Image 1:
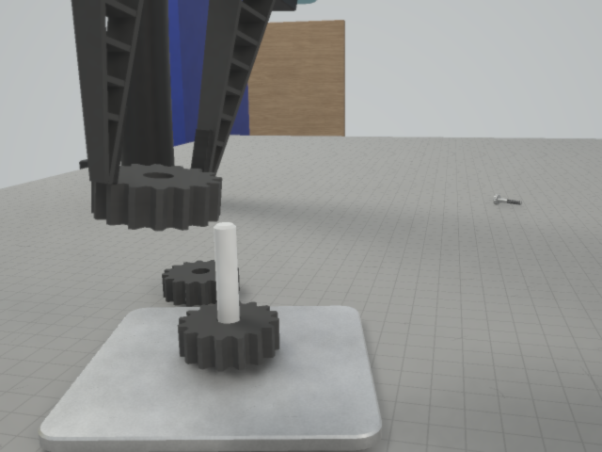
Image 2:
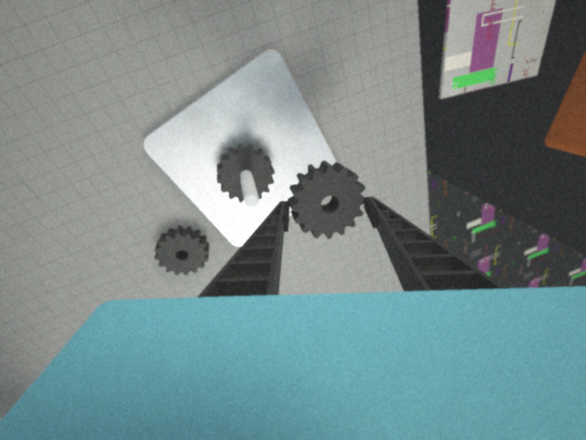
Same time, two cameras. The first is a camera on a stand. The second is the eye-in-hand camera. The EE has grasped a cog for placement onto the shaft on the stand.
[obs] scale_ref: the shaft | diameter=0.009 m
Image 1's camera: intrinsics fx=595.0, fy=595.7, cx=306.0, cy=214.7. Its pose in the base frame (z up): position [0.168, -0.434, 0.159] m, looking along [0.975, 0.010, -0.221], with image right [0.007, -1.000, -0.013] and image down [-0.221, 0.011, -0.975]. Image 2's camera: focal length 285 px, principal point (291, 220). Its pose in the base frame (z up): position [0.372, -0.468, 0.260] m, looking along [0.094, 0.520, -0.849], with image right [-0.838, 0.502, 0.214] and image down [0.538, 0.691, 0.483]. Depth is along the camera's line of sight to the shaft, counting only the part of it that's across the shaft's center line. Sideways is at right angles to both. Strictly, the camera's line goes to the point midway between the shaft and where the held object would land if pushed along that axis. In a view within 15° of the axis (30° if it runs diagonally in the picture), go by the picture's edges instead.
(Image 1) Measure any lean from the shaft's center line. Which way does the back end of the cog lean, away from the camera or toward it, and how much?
Toward the camera, 3 degrees.
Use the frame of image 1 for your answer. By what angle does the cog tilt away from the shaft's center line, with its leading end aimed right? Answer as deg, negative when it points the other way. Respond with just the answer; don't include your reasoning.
-5
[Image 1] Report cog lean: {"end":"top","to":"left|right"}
{"end":"top","to":"right"}
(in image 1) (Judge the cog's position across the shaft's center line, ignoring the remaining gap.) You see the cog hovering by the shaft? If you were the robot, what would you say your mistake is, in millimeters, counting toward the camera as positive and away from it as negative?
+33.1 mm
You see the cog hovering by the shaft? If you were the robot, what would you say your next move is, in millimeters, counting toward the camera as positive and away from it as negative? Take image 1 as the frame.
-33.1 mm
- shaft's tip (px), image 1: (224, 224)
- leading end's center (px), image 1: (157, 213)
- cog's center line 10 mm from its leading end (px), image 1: (158, 184)
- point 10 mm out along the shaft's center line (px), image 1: (223, 199)
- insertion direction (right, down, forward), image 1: [0.01, 0.98, 0.22]
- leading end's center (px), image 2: (323, 196)
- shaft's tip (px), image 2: (251, 200)
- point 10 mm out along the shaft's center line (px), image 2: (253, 208)
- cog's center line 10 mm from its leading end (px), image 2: (328, 202)
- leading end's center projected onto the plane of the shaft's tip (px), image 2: (316, 188)
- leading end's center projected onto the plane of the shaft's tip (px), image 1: (159, 250)
